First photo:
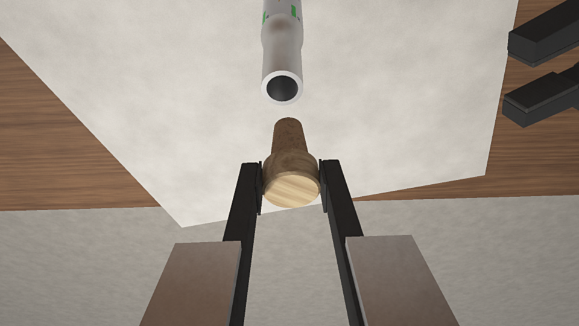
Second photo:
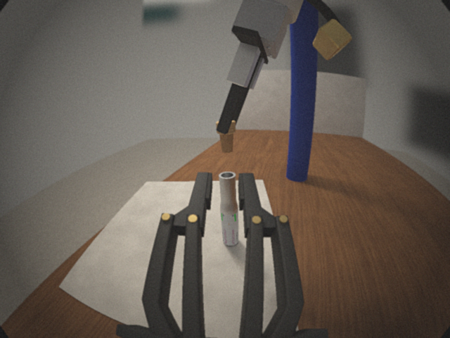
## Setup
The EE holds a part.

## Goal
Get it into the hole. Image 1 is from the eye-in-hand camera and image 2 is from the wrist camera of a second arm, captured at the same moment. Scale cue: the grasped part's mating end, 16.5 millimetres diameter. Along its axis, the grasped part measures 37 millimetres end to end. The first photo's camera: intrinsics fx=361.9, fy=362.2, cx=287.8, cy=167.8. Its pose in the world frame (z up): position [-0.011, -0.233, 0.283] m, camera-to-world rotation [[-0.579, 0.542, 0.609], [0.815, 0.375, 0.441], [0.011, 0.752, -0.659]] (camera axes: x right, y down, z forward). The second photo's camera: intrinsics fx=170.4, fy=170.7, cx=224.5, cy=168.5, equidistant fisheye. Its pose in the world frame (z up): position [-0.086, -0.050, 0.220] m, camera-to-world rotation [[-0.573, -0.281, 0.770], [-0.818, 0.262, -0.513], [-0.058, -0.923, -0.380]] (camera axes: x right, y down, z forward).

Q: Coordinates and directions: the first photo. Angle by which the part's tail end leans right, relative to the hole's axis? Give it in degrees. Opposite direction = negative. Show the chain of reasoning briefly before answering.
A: Tip at [288, 128]
30 mm back along its center line: [290, 178]
If it were straight, that would be at [288, 178]
The difference has a component of 1.8 px right
At about 2.47 px/mm, that's 1.8 / 2.47 = 0.7 mm
Its tail end leans asin(0.7 / 30) = 1° that way, so its tip points left
Answer: 1
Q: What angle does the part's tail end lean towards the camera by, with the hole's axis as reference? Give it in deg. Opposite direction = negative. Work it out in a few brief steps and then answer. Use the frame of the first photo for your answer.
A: Tip at [288, 128]
30 mm back along its center line: [290, 178]
If it were straight, that would be at [288, 178]
The difference has a component of 0.1 px towards the camera
At about 1.58 px/mm, that's 0.1 / 1.58 = 0.1 mm
Its tail end leans asin(0.1 / 30) = 0° that way
Answer: 0
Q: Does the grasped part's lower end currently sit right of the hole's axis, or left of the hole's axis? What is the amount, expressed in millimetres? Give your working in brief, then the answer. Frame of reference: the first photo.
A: Tip at [288, 128], hole at [282, 88]
Gap along the axis ≈ 34.0 mm
Pushed straight in, it lands at [287, 83]
Its miss has a component of 5.3 px right
Scale that way ≈ 1.9 px/mm
Offset = 5.3 / 1.9 = 2.8 mm
Answer: right, 2.8 mm
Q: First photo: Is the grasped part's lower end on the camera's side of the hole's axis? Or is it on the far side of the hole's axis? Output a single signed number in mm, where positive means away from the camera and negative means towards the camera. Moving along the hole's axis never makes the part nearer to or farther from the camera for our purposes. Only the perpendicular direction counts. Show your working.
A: The first photo: tip at [288, 128], hole at [282, 88]
The second photo: tip at [227, 151], hole at [227, 175]
Let g be the gap along the axis, d the offset away from the first photo's camera, and s the offset to the right in the first photo
s ≈ 2.8 mm
In the first photo it looks 17.6 mm out along the axis: 0.59 g + 0.8 d - 0.01 s = 17.6
In the second photo it looks 29.5 mm out along the axis: 0.91 g + 0.14 d - 0.39 s = 29.5
Solving: g = 34.1 mm, d = -3.1 mm
Answer: -3.1
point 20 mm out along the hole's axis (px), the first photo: [282, 113]
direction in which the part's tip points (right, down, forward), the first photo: [-0.04, -0.75, 0.66]
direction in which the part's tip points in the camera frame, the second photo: [0.06, 0.91, 0.40]
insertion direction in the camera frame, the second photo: [0.06, 0.92, 0.38]
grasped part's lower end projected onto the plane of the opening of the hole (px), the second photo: [228, 176]
